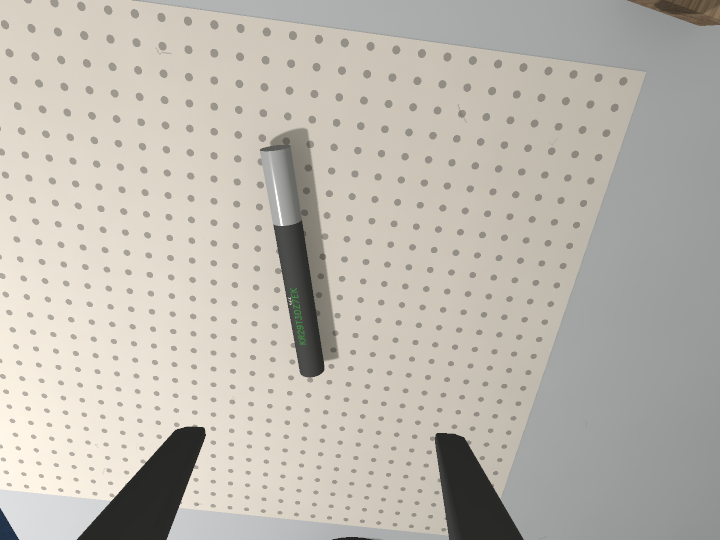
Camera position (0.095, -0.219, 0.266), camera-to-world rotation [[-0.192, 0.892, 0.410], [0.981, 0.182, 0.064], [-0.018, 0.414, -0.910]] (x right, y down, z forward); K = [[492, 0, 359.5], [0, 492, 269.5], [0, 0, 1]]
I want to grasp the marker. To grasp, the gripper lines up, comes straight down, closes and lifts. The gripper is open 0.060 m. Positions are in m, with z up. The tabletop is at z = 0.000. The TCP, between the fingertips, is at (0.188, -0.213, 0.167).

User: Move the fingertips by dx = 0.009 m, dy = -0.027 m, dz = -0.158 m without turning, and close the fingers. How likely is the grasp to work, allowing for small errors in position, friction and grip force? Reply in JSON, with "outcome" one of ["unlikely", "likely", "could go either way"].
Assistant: {"outcome": "could go either way"}

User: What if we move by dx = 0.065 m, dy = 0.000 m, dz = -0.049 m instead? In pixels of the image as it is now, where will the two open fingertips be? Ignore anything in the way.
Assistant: (231, 468) and (379, 471)

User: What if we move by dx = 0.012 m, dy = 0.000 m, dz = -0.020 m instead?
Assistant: (222, 415) and (416, 420)

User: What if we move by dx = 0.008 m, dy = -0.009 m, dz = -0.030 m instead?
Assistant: (204, 380) and (389, 384)

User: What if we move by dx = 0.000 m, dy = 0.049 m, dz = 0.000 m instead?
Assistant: (389, 461) and (614, 467)
